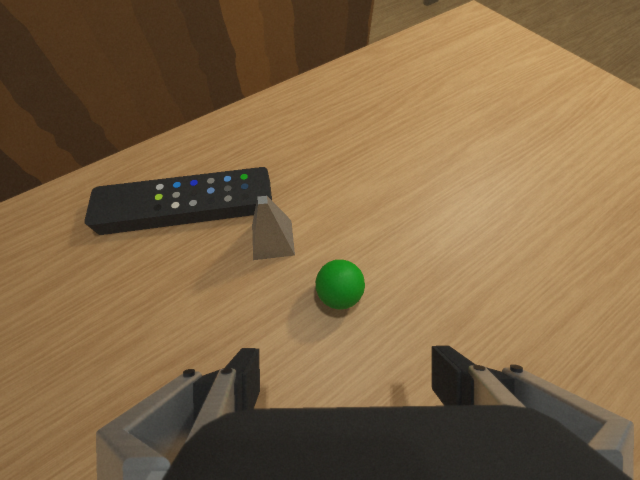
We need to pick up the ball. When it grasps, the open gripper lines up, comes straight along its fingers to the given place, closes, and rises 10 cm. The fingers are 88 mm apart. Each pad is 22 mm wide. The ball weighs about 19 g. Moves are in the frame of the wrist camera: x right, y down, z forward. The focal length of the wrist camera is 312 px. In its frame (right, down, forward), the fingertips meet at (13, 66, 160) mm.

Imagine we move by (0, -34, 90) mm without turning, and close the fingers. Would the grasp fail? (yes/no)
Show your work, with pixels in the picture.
Open fingertips: (281, 280) and (391, 279)
Their height above the table: 21 mm
Way in: clear.
The fingers overlap it by 20 mm from their tips.
Width at the pads: 39 mm
Once gripped, the pads press on it head-on.
Weight: about 19 g
Center of mass: (340, 284)
The pads can hold that.
Answer: no
